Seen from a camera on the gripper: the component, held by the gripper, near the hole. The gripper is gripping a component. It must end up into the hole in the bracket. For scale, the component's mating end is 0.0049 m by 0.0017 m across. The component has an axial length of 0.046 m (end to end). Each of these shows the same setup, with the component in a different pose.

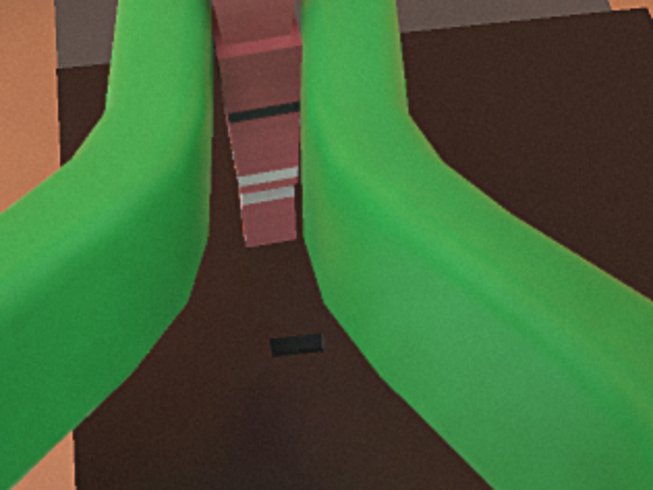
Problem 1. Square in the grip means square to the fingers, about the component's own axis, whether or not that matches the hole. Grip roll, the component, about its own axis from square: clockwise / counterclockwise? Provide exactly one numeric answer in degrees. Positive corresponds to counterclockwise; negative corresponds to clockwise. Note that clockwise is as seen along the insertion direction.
11

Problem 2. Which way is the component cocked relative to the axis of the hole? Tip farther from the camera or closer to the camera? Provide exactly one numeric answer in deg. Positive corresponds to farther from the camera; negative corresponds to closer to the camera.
5

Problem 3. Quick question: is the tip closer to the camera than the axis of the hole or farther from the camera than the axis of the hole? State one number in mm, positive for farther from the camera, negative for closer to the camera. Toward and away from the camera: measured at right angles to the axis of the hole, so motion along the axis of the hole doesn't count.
2.5

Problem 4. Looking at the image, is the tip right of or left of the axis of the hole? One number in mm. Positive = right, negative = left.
-2.6
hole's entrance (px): [297, 345]
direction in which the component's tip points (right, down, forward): [0.07, 0.66, 0.74]

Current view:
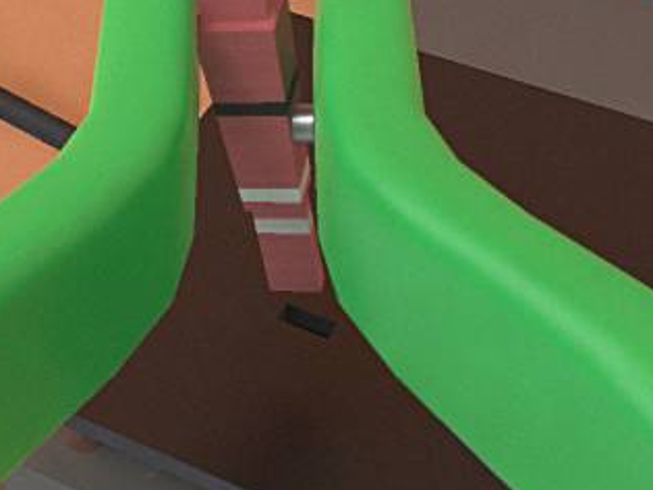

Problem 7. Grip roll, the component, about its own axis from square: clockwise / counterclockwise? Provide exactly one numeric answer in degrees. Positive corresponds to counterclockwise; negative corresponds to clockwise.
-12

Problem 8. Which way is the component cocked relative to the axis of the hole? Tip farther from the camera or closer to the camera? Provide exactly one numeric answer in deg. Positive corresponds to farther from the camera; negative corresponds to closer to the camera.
-4

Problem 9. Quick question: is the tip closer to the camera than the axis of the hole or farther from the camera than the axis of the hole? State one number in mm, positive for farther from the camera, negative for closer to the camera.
-3.7

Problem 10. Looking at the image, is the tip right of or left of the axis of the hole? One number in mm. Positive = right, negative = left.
-1.0
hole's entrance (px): [307, 321]
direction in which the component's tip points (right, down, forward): [0.19, 0.82, 0.54]

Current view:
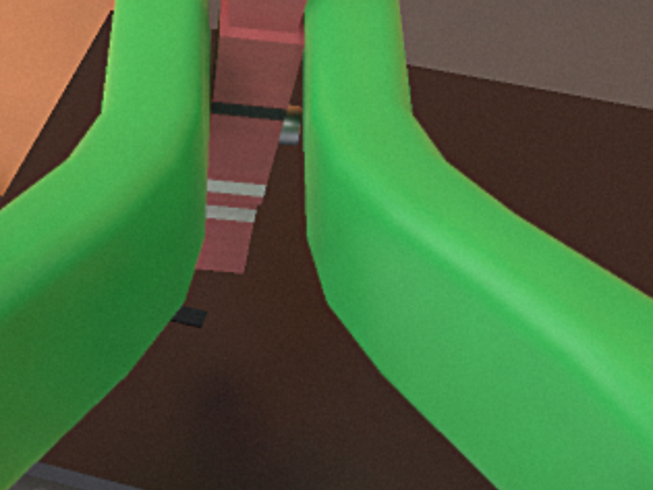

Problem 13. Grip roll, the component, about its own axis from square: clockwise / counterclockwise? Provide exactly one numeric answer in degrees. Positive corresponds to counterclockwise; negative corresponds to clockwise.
0

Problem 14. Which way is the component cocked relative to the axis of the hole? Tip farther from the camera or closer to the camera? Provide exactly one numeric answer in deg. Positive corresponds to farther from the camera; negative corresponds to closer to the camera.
2

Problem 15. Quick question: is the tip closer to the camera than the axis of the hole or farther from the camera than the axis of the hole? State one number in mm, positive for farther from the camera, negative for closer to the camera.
-1.3

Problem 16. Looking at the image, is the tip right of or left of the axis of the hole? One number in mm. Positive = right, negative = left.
4.0
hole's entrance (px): [178, 313]
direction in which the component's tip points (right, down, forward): [-0.11, 0.76, 0.64]
